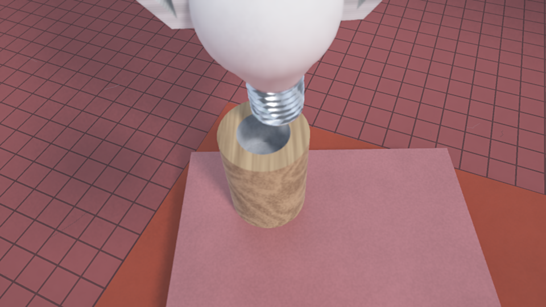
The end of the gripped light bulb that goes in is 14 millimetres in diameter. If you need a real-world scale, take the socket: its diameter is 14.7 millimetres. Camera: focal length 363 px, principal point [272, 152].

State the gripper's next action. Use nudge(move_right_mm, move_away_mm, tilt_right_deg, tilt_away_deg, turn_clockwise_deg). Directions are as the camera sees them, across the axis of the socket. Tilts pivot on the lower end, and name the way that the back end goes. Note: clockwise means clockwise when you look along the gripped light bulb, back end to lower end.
nudge(-4.1, -3.4, 3, 5, 0)
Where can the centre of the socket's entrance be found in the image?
[263, 132]
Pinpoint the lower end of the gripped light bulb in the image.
[277, 105]
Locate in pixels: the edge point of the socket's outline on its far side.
[262, 112]
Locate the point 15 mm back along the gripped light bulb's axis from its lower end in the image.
[273, 64]
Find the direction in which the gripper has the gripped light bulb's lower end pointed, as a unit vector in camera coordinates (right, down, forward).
[0.08, 0.50, 0.86]
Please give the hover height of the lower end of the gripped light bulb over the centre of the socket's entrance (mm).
6.4
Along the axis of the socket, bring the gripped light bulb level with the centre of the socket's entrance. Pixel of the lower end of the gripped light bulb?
[278, 121]
